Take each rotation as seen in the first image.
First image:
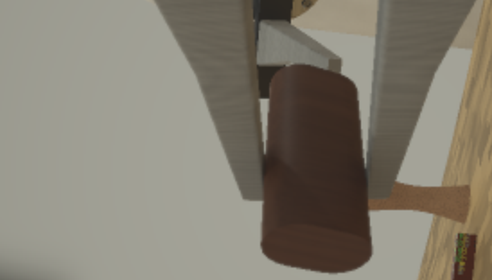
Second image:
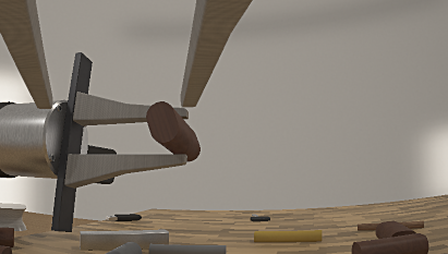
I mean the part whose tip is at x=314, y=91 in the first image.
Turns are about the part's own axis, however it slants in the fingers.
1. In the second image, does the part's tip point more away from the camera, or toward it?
toward

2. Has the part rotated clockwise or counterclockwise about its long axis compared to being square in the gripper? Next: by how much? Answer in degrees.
clockwise, 21°
